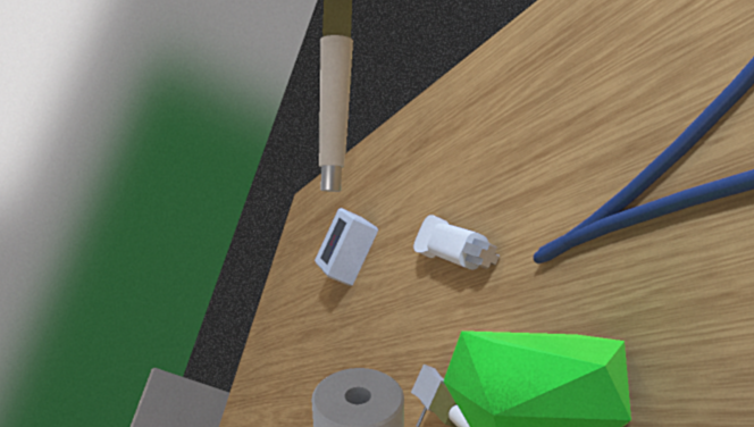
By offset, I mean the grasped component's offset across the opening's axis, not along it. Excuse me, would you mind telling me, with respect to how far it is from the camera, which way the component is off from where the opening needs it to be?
Too far from the camera

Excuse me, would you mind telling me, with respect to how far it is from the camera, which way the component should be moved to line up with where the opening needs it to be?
Nearer the camera

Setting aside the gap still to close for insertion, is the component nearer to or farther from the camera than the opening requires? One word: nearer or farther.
farther

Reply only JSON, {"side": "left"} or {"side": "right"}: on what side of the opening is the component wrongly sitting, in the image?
{"side": "left"}

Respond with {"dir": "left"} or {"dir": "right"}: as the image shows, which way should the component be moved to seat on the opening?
{"dir": "right"}

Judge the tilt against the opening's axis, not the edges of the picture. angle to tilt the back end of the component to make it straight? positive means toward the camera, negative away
+30°

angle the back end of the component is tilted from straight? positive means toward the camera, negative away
-30°

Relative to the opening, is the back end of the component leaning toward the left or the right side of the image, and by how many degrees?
Toward the right side, 5 degrees

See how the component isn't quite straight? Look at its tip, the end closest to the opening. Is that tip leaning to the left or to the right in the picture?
Left
